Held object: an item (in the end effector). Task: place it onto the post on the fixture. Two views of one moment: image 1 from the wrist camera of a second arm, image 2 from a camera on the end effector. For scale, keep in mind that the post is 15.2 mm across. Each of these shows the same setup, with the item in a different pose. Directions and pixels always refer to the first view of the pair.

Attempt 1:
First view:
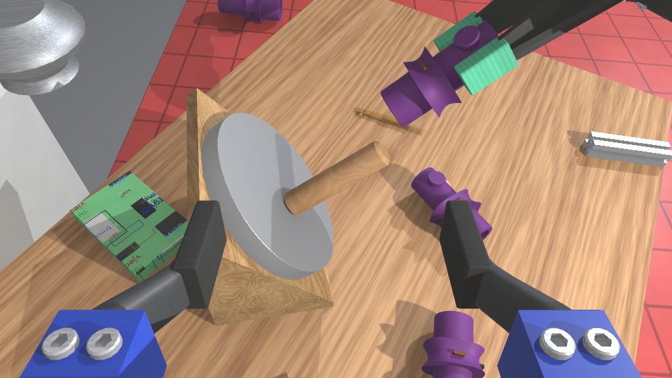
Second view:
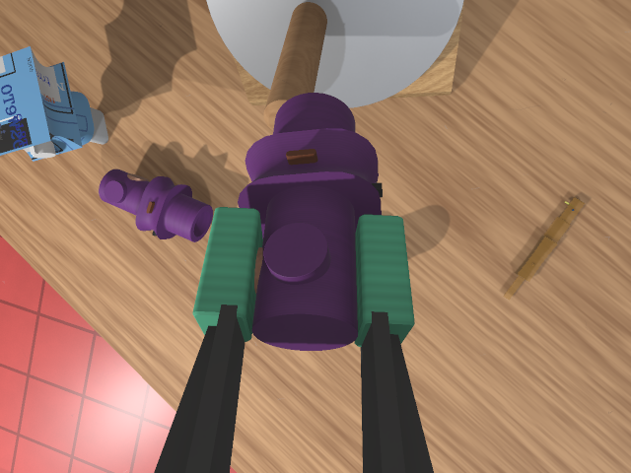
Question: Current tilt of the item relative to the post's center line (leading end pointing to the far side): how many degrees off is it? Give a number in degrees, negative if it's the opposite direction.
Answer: -3.7
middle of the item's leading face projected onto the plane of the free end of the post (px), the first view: (369, 123)
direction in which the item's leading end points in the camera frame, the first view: [-0.80, 0.52, 0.29]

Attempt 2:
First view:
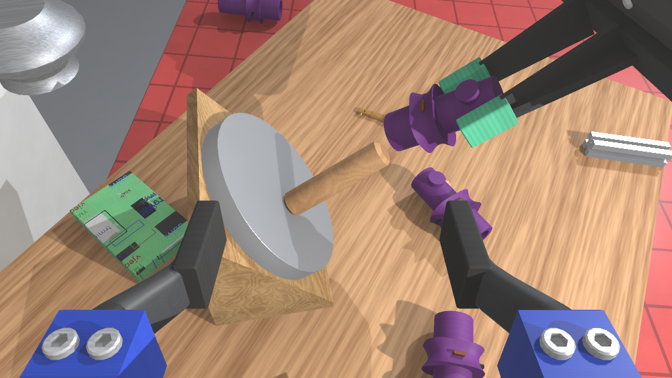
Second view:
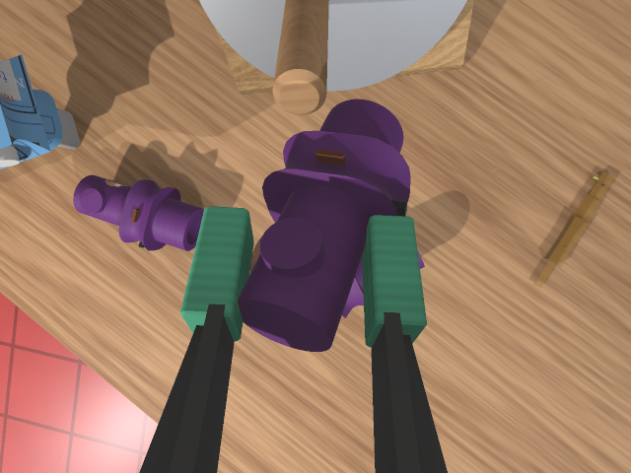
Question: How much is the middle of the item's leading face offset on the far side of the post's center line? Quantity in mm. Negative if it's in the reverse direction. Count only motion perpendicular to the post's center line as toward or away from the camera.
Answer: 18.6
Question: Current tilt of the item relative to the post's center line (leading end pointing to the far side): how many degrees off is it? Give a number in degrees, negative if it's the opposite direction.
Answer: 14.3
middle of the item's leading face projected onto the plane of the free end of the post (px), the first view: (385, 137)
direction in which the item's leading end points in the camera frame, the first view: [-0.80, 0.23, 0.55]

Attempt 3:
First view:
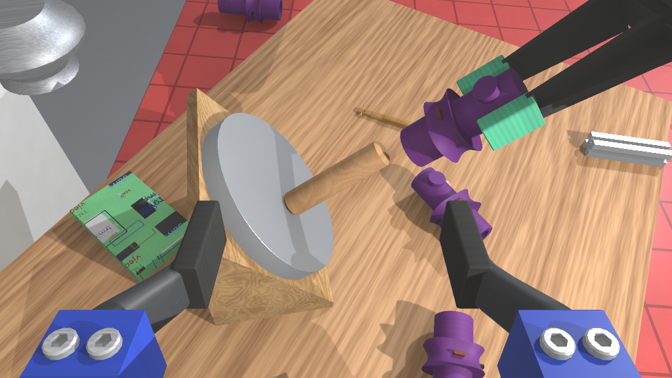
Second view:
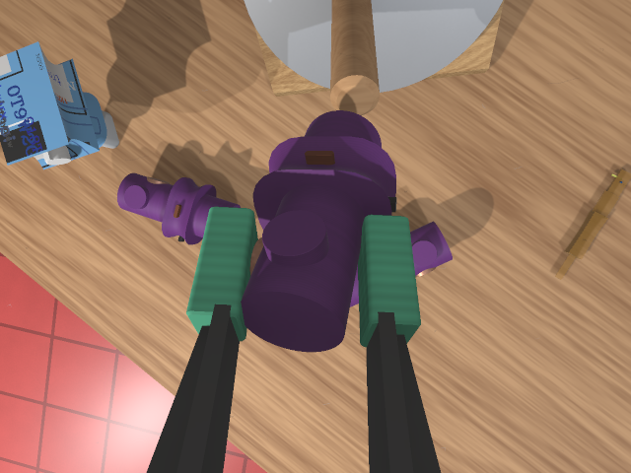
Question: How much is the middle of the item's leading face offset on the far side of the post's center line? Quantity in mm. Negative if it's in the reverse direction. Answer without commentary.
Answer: 0.6
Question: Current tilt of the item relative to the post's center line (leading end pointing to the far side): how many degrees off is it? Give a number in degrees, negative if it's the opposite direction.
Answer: 13.9
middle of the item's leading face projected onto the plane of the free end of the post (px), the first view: (390, 160)
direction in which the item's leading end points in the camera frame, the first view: [-0.72, 0.40, 0.56]

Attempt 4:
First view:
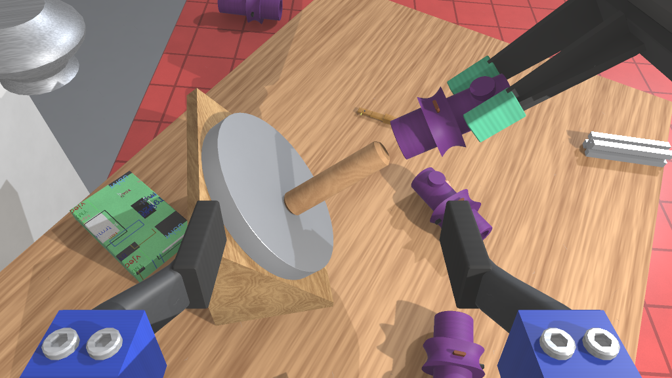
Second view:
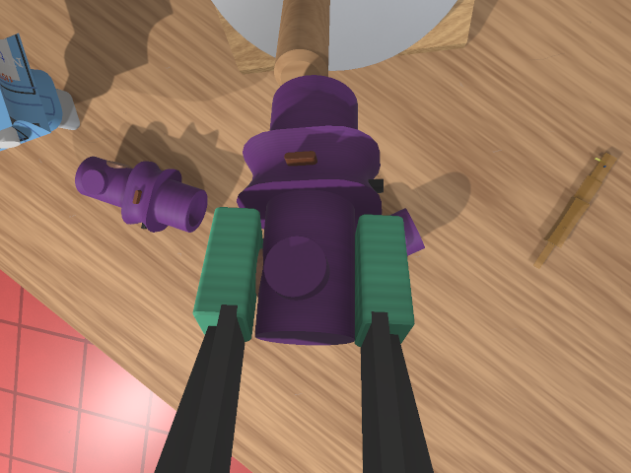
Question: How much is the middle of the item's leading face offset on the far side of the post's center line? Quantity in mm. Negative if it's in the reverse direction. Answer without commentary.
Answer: 4.5
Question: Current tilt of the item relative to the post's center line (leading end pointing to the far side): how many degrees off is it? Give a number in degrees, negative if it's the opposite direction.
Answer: -5.6
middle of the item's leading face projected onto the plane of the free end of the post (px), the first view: (384, 148)
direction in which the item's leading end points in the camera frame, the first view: [-0.89, 0.37, 0.25]
